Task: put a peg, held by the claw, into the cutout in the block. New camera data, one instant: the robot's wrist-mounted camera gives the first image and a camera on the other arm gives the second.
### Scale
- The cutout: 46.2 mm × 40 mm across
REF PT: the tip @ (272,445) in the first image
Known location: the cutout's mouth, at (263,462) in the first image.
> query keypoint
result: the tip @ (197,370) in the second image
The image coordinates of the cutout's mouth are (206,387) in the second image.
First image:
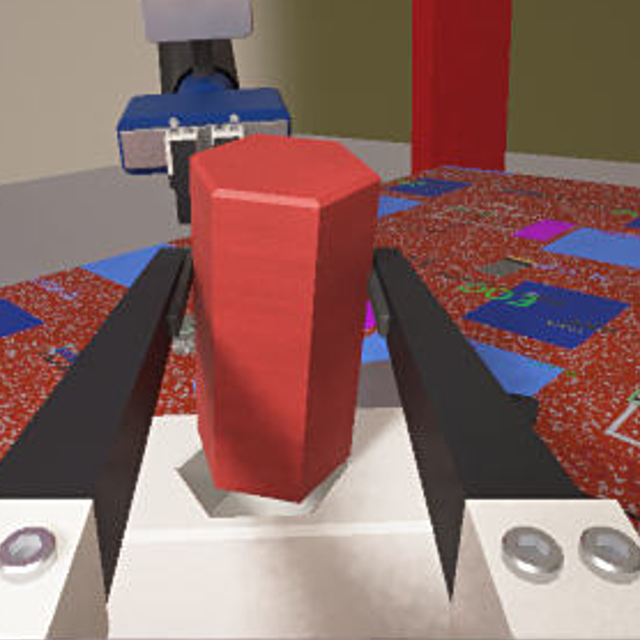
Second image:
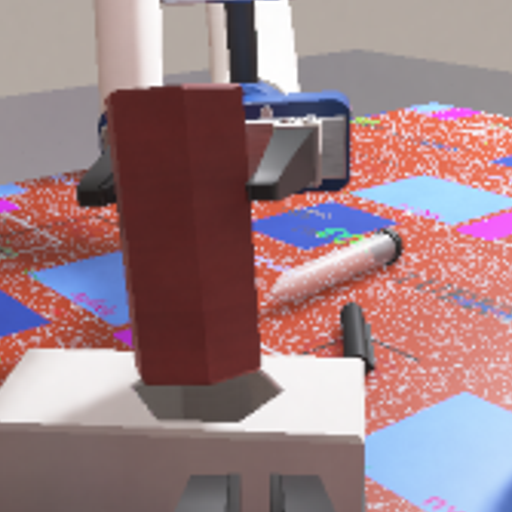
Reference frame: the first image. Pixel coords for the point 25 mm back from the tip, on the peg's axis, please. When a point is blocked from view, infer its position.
(275,370)

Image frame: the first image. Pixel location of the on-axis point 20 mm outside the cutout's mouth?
(259,395)

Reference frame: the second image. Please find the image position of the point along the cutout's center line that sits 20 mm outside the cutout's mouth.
(204,327)

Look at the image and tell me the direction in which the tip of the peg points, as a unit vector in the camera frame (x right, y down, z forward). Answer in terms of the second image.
[0.07, 0.94, 0.32]

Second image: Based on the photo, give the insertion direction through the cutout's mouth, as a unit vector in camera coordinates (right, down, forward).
[0.01, 0.86, 0.51]

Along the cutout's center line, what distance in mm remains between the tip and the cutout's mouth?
6 mm

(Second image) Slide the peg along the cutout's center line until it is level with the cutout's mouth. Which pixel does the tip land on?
(198,386)

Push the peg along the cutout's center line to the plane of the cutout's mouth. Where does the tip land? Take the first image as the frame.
(273,463)

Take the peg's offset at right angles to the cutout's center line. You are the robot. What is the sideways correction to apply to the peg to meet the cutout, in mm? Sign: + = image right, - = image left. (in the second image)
+3 mm

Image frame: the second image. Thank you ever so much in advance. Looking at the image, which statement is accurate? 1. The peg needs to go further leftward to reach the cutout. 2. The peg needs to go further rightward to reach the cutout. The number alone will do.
2

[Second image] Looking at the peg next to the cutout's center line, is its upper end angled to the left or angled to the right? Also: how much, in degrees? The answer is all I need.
Left, 2.7°

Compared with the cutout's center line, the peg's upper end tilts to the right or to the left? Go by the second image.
Left

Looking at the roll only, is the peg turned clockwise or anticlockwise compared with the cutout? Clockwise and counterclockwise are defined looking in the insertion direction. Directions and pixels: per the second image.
Clockwise

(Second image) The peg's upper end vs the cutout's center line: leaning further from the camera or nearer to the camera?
Further
